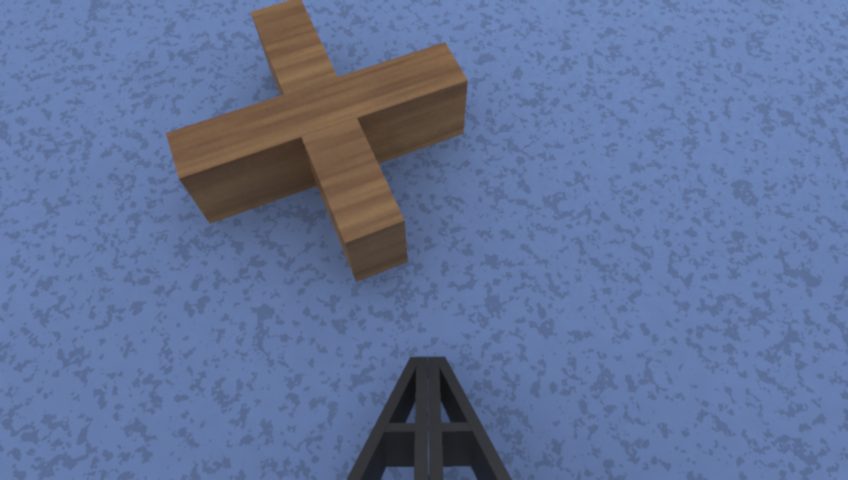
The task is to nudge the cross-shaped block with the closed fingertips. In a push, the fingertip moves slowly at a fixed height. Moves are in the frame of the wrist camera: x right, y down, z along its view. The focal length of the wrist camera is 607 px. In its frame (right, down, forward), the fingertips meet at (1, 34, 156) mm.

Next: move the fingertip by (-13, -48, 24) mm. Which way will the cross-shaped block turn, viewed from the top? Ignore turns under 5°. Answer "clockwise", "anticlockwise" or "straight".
anticlockwise
